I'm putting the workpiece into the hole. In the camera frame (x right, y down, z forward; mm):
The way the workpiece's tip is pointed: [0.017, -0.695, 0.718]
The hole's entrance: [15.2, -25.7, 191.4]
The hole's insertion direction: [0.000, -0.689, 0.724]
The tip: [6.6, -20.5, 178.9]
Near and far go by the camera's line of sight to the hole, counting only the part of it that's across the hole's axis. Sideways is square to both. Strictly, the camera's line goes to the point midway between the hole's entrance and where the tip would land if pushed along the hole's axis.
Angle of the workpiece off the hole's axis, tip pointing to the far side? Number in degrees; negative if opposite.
0
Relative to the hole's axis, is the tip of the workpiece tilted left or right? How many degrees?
Right, 1°
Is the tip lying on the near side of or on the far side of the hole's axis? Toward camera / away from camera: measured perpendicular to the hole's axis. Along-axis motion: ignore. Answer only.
Near side
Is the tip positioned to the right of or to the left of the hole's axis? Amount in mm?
Left, 8 mm
